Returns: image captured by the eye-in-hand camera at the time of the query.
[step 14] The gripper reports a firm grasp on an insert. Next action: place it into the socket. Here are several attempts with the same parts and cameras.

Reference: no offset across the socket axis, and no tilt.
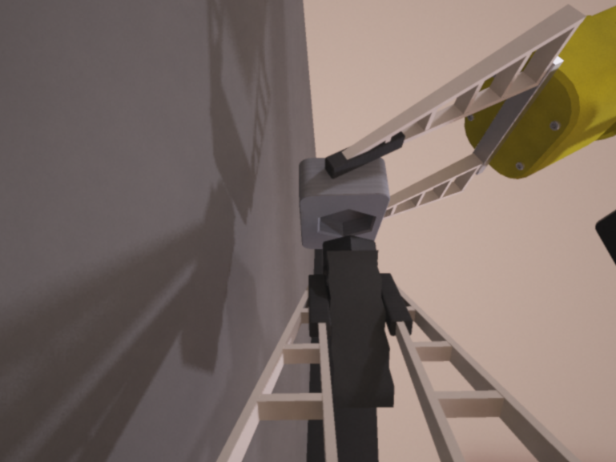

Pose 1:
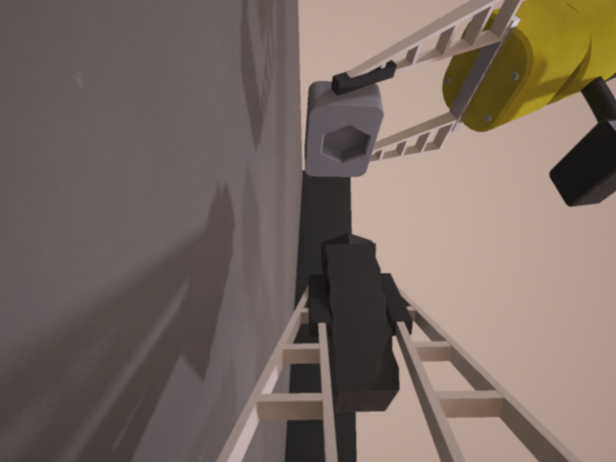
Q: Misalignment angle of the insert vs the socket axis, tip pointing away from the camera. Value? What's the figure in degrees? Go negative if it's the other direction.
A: 9
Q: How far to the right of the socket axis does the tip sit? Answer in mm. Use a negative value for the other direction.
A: -4.5
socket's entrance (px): [345, 145]
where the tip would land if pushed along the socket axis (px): [337, 145]

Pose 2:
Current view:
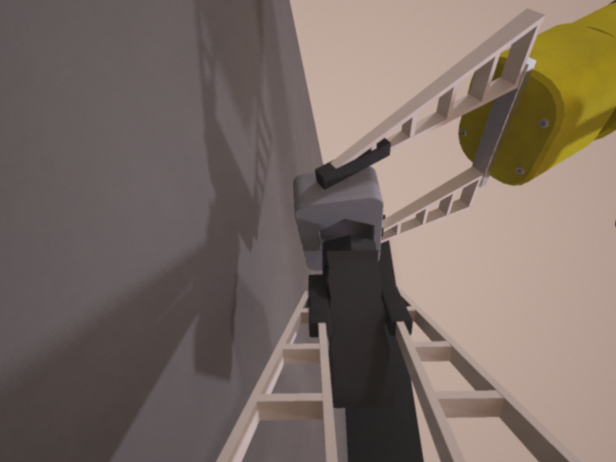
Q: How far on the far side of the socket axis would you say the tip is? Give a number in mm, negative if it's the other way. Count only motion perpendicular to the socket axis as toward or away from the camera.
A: -2.1
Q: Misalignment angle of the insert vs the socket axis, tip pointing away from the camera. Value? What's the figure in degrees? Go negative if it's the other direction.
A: -9
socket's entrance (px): [346, 238]
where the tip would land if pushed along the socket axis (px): [345, 235]

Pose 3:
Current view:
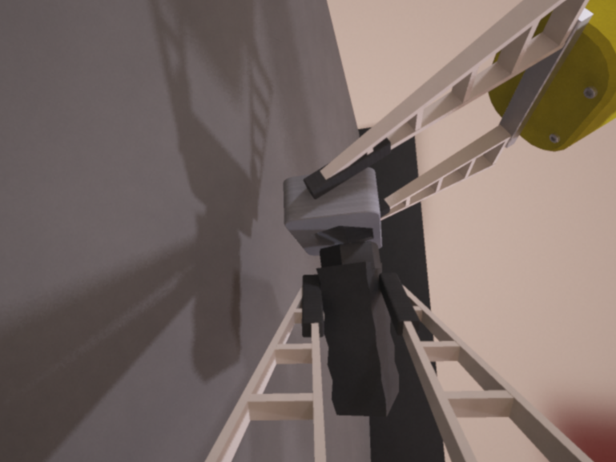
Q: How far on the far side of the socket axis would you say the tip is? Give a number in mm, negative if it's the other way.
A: 0.6
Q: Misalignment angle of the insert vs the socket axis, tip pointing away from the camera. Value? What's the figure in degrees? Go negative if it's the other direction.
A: -11
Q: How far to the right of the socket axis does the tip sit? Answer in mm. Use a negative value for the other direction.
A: 2.1
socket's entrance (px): [343, 236]
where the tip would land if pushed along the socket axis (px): [347, 236]
